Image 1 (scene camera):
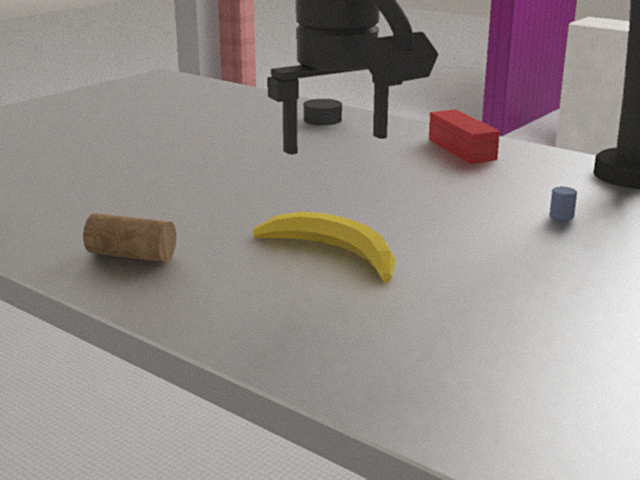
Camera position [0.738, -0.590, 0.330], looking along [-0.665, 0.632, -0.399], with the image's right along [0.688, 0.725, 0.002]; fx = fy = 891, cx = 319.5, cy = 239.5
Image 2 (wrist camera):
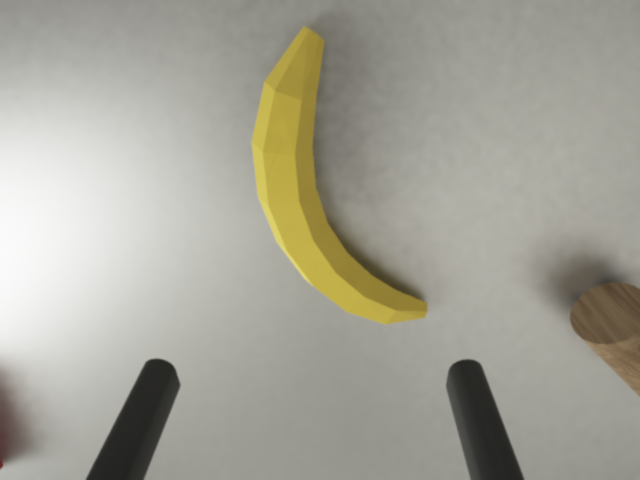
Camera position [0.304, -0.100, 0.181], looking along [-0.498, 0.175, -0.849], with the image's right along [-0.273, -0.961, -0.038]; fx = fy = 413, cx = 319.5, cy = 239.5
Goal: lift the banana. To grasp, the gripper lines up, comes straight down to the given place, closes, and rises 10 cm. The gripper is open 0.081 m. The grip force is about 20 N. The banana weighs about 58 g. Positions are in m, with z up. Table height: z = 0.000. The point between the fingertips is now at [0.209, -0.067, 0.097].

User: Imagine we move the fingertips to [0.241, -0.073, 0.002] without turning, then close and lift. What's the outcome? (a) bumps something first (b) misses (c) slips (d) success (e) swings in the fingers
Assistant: d
